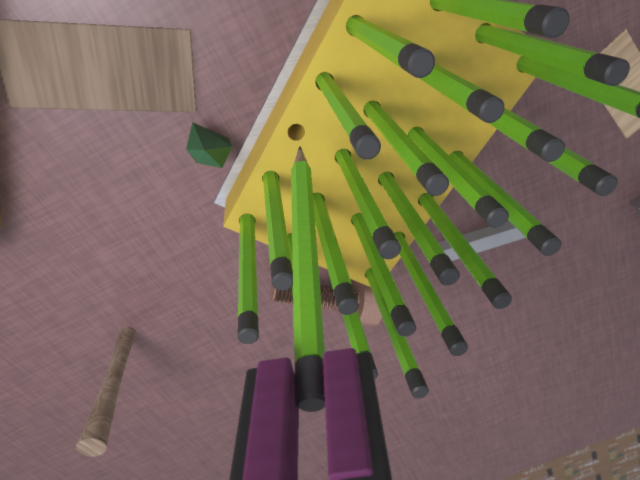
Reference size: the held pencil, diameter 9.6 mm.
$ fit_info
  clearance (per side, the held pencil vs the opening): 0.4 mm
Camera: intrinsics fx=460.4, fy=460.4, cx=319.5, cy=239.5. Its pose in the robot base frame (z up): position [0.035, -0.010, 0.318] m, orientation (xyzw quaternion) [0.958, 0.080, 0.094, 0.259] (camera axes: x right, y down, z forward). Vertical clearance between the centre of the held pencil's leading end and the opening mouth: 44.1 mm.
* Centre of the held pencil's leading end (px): [300, 146]
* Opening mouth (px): [296, 132]
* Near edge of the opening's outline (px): [294, 124]
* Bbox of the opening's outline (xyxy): [287, 123, 305, 140]
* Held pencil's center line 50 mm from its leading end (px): [302, 206]
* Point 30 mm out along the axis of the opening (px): [301, 149]
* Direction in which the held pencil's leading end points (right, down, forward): [-0.06, -0.67, 0.74]
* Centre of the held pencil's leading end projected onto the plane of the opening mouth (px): [292, 121]
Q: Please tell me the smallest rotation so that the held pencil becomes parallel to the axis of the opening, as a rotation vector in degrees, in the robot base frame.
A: [-12, 2, 0]
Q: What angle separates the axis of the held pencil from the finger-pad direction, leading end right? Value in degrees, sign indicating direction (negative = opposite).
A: 0
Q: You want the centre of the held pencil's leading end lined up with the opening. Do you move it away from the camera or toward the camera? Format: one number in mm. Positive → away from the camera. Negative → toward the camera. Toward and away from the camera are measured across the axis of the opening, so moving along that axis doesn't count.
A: 7.1
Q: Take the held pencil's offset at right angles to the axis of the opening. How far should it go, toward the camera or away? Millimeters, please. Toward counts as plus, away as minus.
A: -7.1 mm
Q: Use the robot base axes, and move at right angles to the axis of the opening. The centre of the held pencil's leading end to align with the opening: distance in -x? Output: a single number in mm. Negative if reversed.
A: -3.5
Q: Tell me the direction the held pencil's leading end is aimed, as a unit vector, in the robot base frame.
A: [0.04, 0.20, -0.98]
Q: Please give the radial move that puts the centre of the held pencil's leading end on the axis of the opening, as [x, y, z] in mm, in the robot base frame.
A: [3.5, -6.1, 0.0]
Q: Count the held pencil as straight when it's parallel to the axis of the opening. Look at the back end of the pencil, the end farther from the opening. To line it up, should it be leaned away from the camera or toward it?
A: Toward it
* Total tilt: 12°
